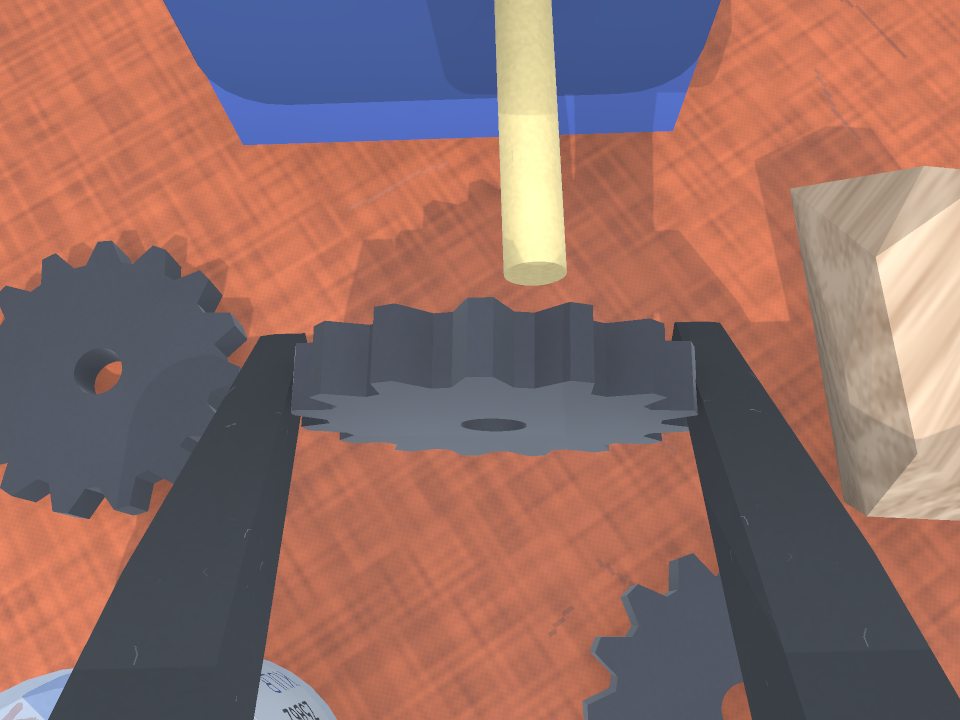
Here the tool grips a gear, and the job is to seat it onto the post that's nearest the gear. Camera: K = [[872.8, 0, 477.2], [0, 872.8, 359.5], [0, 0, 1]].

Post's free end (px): (535, 273)
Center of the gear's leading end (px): (494, 361)
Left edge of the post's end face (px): (503, 275)
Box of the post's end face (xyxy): [504, 261, 566, 285]
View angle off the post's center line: 67.7°
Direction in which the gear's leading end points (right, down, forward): [0.02, -0.97, 0.26]
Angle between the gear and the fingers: 32.2°
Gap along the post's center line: 11.8 mm
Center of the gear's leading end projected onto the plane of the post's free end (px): (491, 277)
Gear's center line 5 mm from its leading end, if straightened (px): (495, 399)
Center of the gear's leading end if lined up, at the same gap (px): (539, 359)

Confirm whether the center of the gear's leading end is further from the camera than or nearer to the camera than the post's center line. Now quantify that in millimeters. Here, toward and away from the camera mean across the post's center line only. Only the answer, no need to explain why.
0.5 mm further

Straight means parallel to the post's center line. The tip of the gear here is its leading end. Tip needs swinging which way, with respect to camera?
Away from the camera.

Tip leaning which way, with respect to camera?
Toward the camera.

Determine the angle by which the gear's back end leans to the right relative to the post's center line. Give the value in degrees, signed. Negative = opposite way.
-2.4

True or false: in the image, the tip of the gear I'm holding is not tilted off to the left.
True
